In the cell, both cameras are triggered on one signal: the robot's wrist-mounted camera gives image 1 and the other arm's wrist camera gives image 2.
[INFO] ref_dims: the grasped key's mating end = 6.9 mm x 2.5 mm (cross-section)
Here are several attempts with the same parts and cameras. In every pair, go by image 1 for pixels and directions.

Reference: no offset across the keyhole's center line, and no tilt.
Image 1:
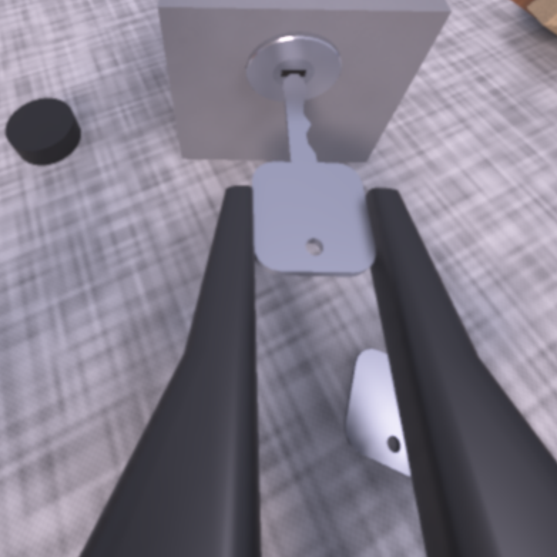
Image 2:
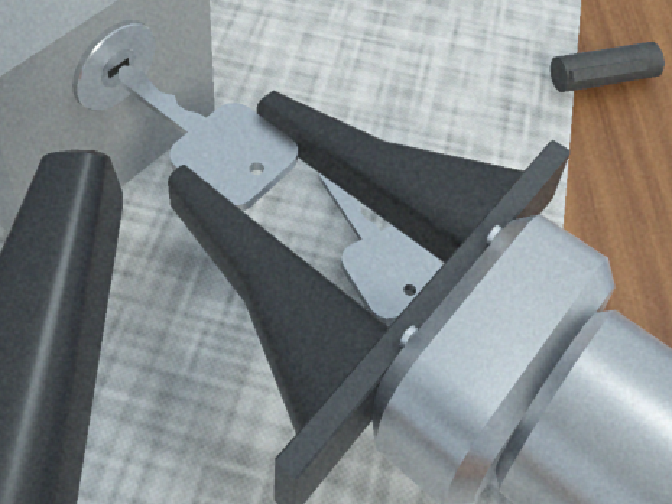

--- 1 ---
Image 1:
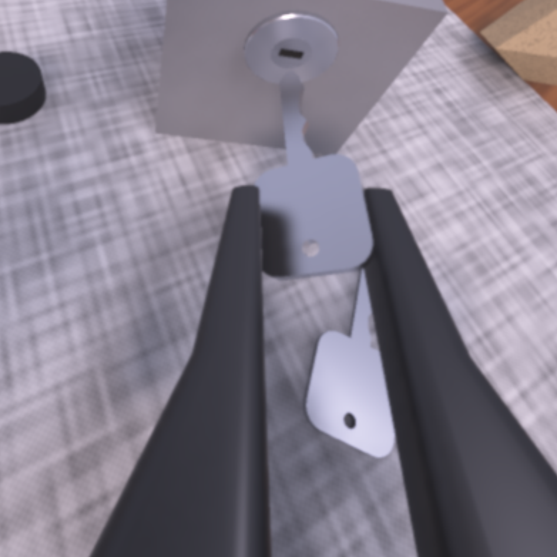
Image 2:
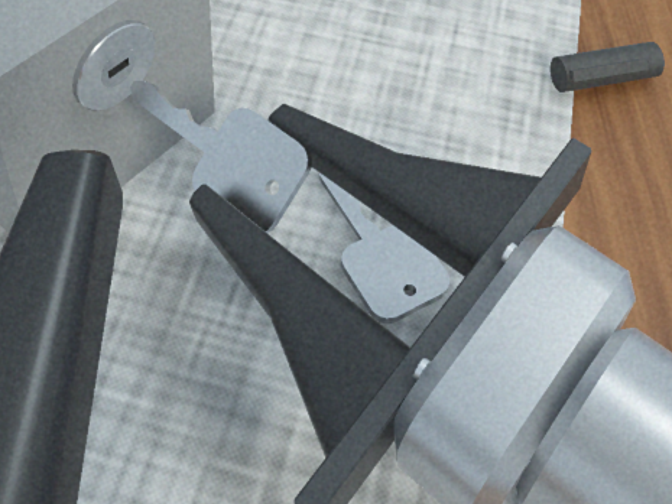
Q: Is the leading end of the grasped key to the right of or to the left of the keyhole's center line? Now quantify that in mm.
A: left, 0.8 mm

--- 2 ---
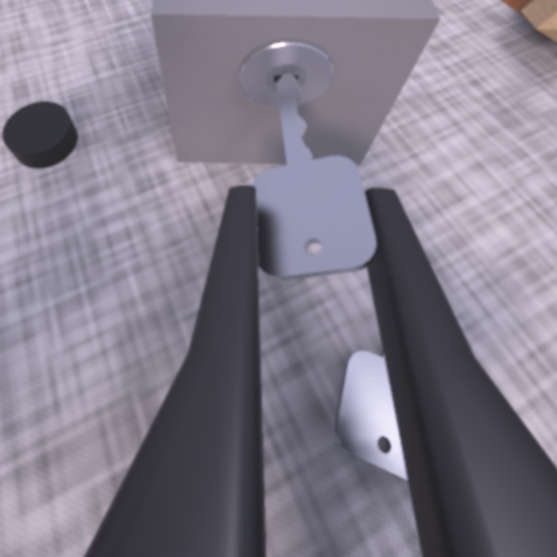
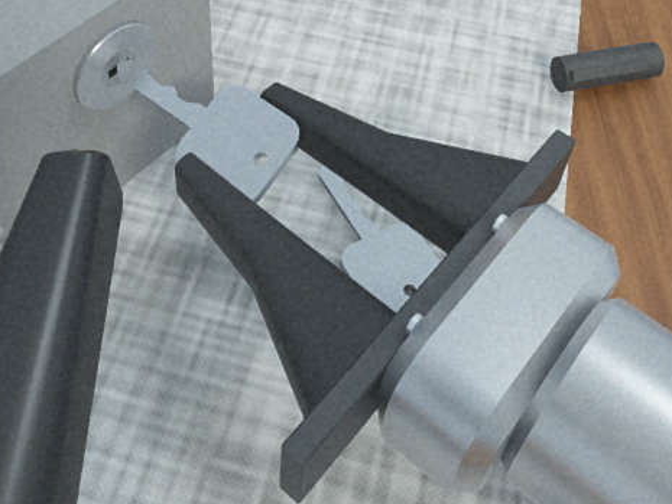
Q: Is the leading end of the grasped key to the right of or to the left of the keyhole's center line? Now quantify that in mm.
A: right, 0.6 mm

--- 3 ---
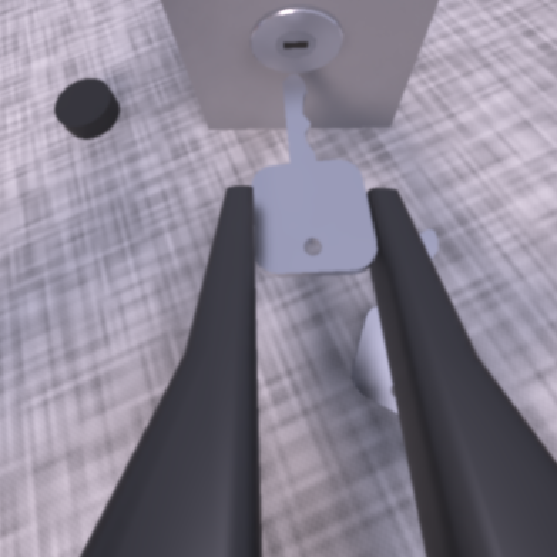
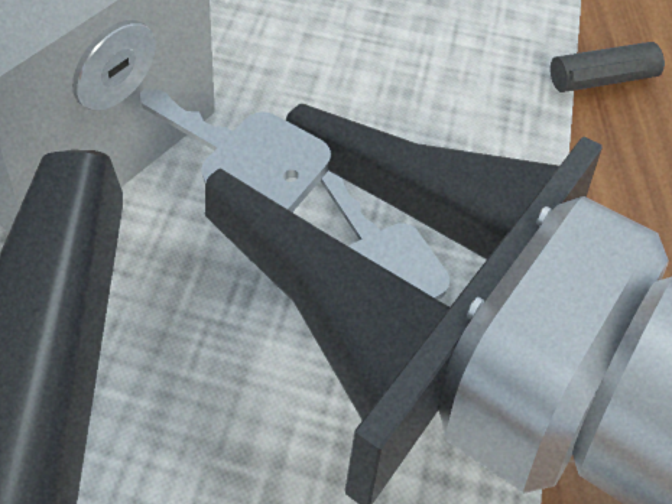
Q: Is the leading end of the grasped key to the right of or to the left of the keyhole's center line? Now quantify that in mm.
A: left, 0.8 mm

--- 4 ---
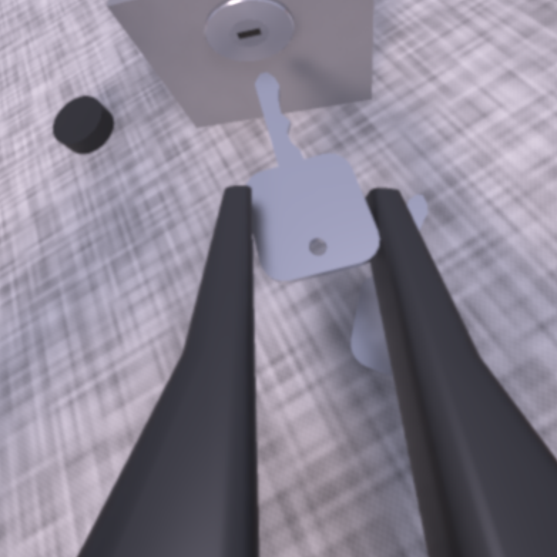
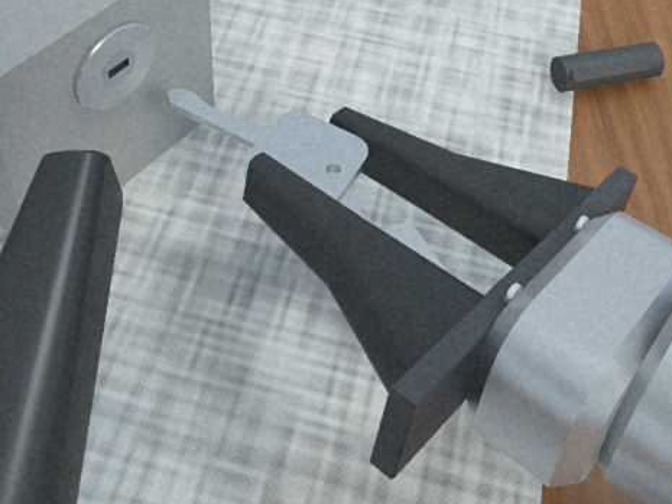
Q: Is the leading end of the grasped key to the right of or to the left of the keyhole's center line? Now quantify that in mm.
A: right, 3.8 mm
